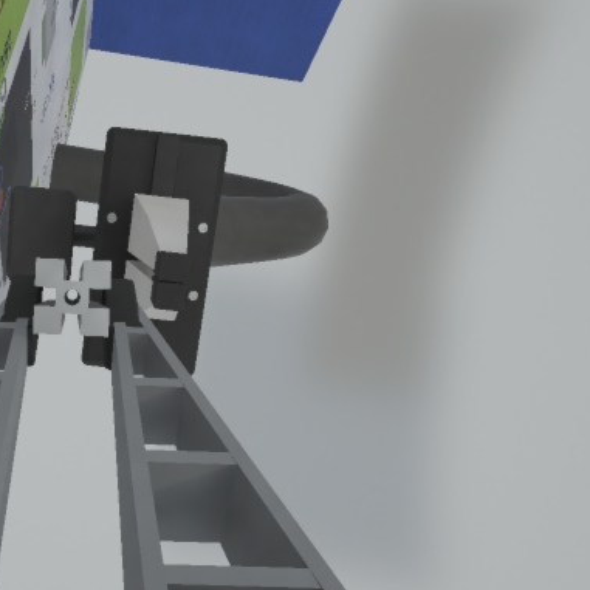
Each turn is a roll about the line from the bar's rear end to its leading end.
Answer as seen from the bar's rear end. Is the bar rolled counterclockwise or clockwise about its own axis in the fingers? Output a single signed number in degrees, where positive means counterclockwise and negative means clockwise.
0

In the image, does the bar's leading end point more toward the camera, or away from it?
away
